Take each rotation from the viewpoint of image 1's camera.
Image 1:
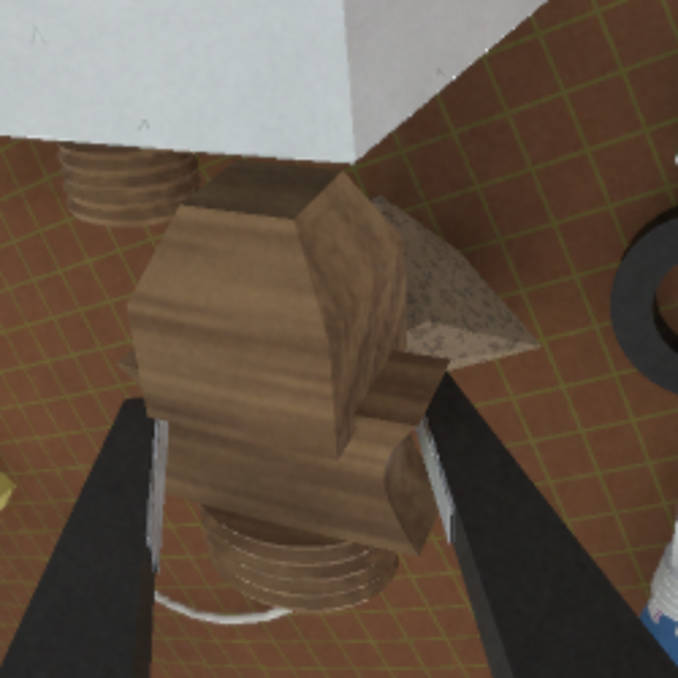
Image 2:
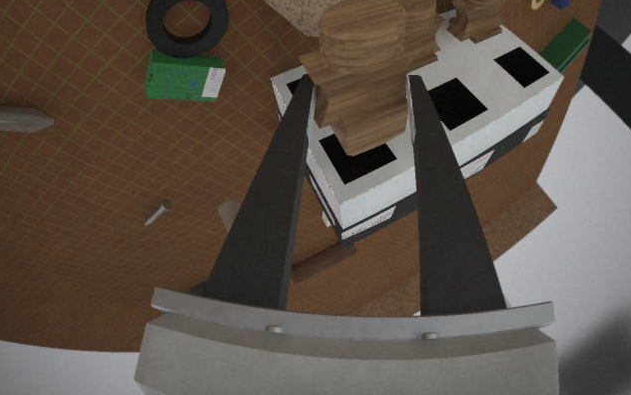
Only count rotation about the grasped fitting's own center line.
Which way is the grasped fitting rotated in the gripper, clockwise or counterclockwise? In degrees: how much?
27.7° clockwise

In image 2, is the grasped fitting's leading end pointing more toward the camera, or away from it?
Away

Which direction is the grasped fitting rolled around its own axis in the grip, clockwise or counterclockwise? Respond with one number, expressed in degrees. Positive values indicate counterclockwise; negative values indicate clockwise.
-27.7
